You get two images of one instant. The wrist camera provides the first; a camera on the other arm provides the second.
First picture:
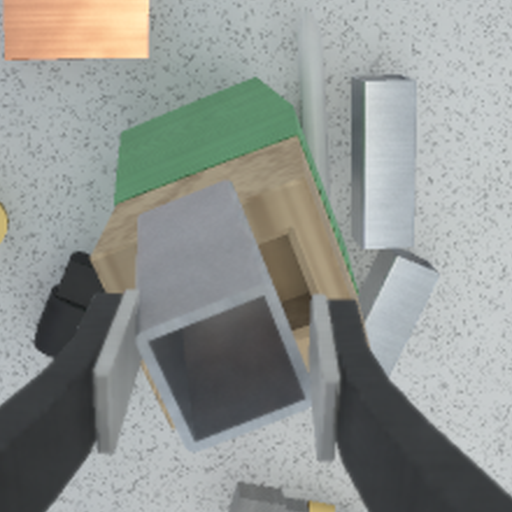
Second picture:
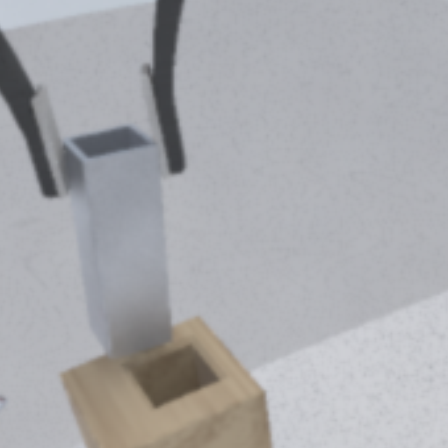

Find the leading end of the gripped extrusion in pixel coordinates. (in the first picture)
(201, 242)

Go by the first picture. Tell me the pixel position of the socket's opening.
(258, 298)

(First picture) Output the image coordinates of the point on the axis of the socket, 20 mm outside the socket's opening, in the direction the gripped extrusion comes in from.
(258, 337)

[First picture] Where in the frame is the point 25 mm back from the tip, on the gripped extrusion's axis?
(210, 284)

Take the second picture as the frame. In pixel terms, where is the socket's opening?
(172, 370)

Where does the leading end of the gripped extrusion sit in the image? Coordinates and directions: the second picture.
(130, 332)

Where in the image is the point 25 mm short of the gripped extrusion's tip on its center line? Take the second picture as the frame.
(122, 260)

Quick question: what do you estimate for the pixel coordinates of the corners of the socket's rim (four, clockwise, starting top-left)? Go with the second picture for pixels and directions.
(127, 365), (190, 339), (220, 375), (154, 404)

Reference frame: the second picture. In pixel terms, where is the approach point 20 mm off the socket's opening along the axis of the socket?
(159, 315)

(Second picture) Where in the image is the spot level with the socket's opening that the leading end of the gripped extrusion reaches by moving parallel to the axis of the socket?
(134, 347)

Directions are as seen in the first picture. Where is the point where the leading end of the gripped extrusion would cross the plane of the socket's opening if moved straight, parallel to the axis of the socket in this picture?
(203, 233)

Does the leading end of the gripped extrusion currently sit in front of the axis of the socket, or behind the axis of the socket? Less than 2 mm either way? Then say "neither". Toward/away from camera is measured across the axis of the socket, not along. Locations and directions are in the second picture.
behind

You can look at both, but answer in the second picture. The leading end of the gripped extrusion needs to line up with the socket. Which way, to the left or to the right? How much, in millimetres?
9.3 mm right

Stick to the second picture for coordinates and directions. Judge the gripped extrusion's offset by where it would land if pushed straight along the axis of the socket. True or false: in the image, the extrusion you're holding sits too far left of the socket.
True

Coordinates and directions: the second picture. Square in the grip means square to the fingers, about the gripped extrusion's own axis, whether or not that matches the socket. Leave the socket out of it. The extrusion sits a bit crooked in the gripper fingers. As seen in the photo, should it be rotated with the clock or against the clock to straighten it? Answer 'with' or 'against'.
with

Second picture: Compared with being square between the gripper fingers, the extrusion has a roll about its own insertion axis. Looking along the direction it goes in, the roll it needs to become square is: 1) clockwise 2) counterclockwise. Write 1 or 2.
1
